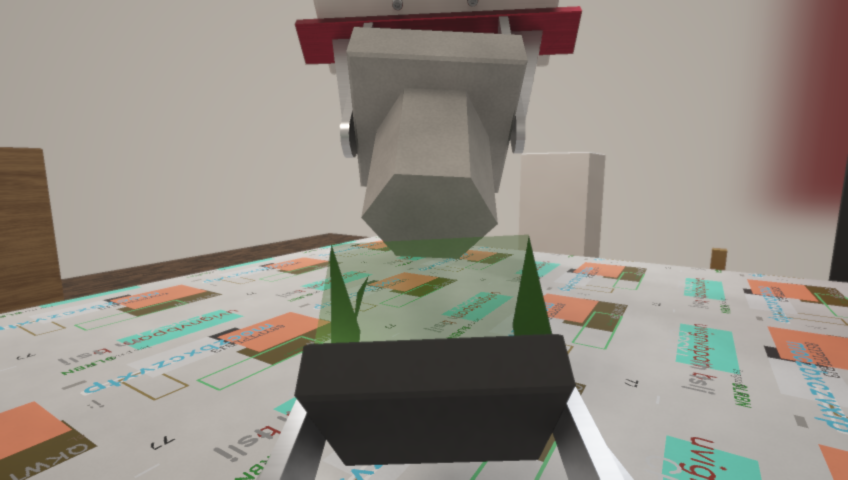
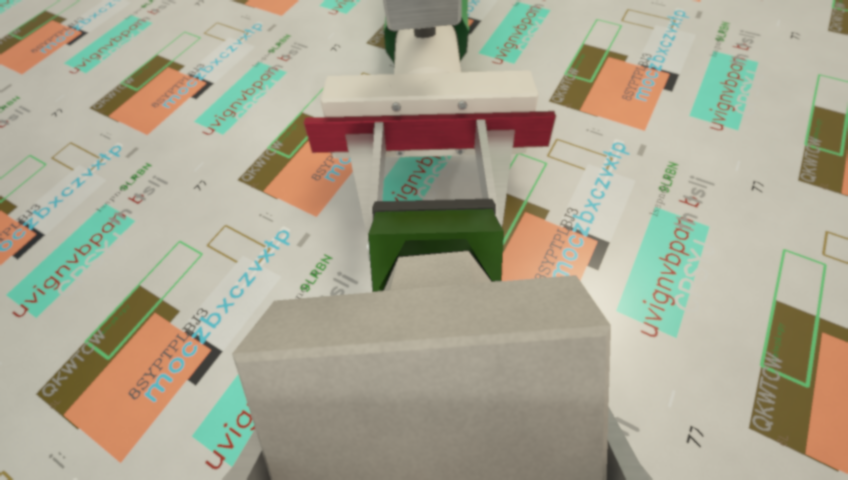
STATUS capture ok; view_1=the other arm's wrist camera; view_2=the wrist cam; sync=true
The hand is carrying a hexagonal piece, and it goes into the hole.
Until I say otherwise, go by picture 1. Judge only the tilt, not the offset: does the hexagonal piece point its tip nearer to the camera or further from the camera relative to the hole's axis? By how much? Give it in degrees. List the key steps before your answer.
Tip at (429, 220)
50 mm back along its center line: (433, 121)
If it were straight, that would be at (426, 123)
The difference has a component of 2.0 px nearer to the camera
At about 2.36 px/mm, that's 2.0 / 2.36 = 0.8 mm
Its rear end leans asin(0.8 / 50) = 1° that way, so its tip points further from the camera
Answer: Further, 1°
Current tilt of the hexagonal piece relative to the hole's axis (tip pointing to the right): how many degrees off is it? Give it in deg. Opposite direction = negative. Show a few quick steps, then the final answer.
Tip at (429, 220)
50 mm back along its center line: (433, 121)
If it were straight, that would be at (426, 123)
The difference has a component of 6.5 px to the right
At about 2.72 px/mm, that's 6.5 / 2.72 = 2.4 mm
Its rear end leans asin(2.4 / 50) = 3° that way, so its tip points to the left
Answer: -3
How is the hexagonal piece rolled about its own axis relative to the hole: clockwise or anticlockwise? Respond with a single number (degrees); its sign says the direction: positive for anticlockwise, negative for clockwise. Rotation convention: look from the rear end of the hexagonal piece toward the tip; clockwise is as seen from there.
+5
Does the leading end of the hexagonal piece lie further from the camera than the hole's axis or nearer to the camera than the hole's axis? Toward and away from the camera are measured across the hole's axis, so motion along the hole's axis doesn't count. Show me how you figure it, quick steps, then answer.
Picture 1: tip at (429, 220), hole at (433, 289)
Picture 2: tip at (439, 307), hole at (436, 286)
Let g be the gap along the axis, d the offset away from picture 1's camera, and s the offset to the right in picture 1
s ≈ -0.4 mm
In picture 1 it looks 19.9 mm out along the axis: 0.82 g - 0.57 d = 19.9
In picture 2 it looks 6.3 mm out along the axis: 0.45 g + 0.89 d - 0.02 s = 6.3
Solving: g = 21.6 mm, d = -3.8 mm
Answer: Nearer
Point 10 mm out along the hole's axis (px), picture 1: (432, 260)
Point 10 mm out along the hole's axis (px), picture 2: (437, 300)
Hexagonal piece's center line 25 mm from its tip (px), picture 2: (438, 357)
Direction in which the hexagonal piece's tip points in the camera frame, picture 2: [0.05, -0.34, 0.94]
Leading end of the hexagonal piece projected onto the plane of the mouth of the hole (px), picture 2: (437, 276)
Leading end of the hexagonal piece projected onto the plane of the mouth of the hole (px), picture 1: (431, 281)
